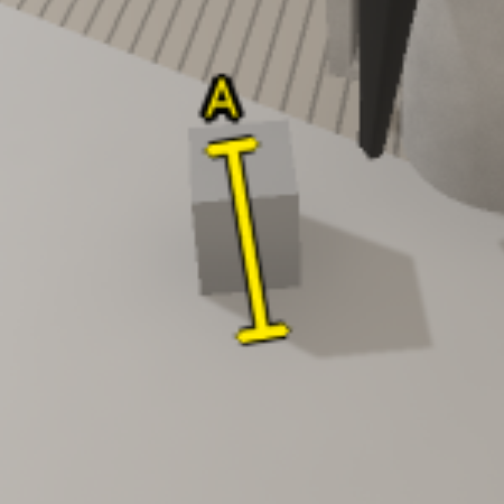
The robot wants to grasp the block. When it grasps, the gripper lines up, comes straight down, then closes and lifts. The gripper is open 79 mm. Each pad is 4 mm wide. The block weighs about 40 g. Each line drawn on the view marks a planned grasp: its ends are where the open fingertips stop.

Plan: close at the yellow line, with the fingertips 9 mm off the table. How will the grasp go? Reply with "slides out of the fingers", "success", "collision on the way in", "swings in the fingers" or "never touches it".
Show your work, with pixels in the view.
Open fingertips: (232, 147) and (262, 333)
Way in: clear.
The fingers overlap it by 34 mm from their tips.
Width at the pads: 31 mm
Once gripped, the pads press on it head-on.
Weight: about 40 g
Center of mass: (244, 207), 0 mm horizontally from the middle of where it's gripped
The pads can hold that.
Answer: success
